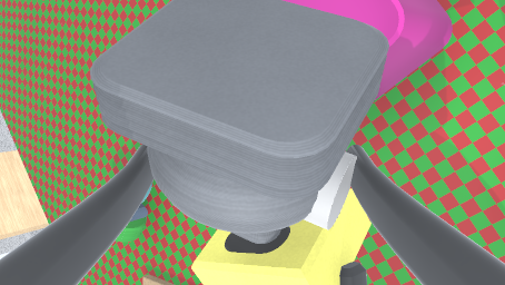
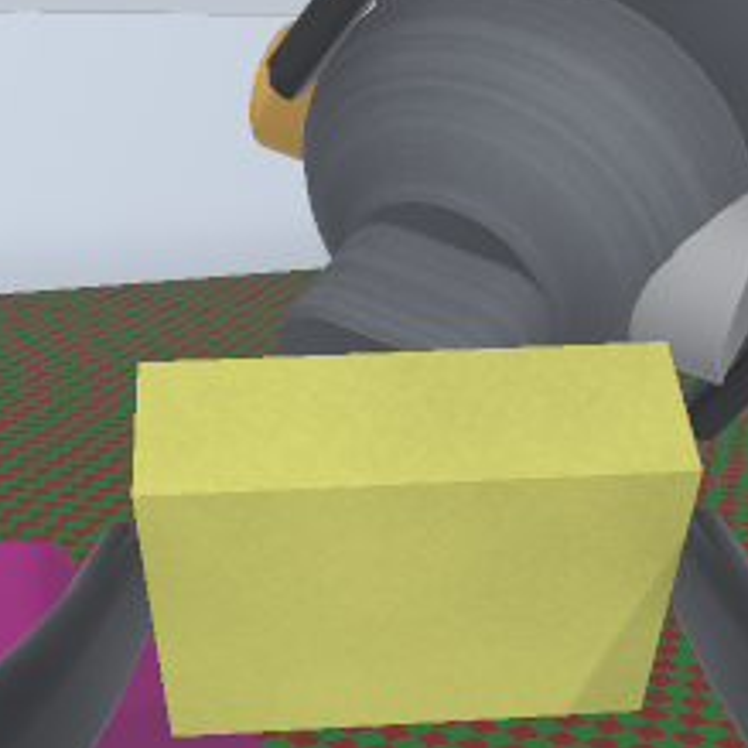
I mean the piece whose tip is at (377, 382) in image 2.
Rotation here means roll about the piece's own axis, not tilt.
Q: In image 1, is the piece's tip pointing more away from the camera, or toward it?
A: away
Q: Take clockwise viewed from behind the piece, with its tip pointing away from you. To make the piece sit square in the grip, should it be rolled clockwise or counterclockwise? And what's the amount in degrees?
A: counterclockwise, 28 degrees
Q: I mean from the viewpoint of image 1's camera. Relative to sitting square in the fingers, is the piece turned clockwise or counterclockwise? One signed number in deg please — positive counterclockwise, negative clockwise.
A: -28
